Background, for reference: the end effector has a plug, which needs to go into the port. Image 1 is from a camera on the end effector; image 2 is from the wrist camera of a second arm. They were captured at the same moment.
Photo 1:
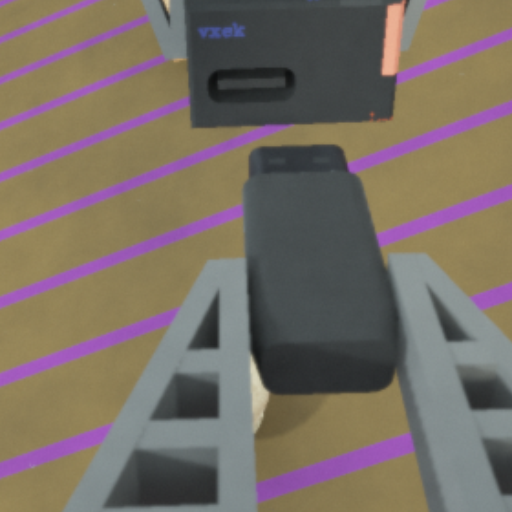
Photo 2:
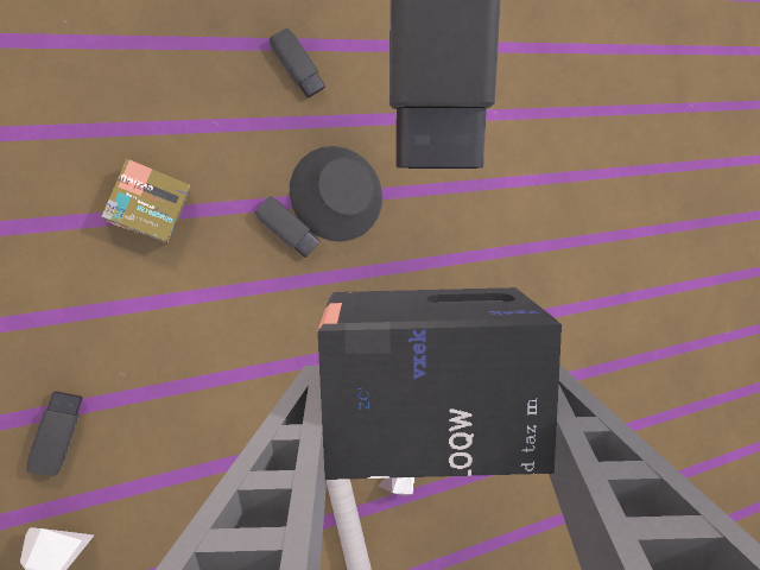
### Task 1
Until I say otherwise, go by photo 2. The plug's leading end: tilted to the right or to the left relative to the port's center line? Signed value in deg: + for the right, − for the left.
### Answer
-2
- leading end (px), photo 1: (296, 161)
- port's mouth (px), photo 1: (251, 85)
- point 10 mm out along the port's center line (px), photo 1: (255, 113)
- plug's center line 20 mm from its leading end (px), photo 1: (307, 235)
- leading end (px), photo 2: (439, 167)
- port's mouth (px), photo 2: (470, 298)
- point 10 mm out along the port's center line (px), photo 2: (471, 246)
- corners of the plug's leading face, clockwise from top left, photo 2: (395, 167), (478, 167), (485, 168), (397, 168)
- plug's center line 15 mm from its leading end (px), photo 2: (441, 79)
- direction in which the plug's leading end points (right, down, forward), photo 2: [0.00, 0.97, 0.26]
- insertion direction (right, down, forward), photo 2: [0.02, 0.98, 0.21]
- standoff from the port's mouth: 24 mm
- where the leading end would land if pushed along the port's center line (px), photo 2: (439, 297)
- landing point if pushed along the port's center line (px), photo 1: (282, 88)
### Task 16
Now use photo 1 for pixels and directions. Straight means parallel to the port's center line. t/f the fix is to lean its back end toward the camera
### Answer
false
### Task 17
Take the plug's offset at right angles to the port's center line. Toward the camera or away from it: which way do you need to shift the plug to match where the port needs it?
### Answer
Toward
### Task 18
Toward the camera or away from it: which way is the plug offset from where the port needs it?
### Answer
Away
